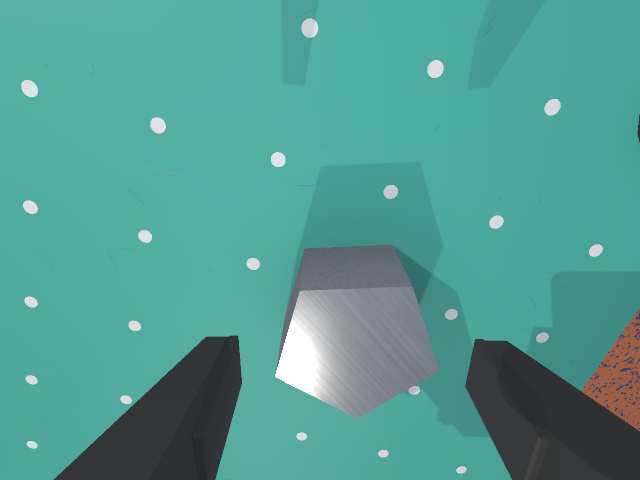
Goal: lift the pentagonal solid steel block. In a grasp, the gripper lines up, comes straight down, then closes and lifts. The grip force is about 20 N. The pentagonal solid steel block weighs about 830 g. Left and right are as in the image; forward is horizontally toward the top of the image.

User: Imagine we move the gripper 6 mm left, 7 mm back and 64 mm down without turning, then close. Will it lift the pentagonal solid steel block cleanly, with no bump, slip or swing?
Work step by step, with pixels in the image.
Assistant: Open fingertips: [259, 272] and [395, 274]
Their height above the table: 12 mm
Way in: a finger hits the pentagonal solid steel block at [409, 324].
Answer: No

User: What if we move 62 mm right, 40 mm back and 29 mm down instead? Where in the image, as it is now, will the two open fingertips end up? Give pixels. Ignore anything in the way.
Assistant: [432, 394] and [590, 396]

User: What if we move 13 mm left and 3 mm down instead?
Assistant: [193, 352] and [415, 355]

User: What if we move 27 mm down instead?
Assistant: [257, 304] and [437, 306]
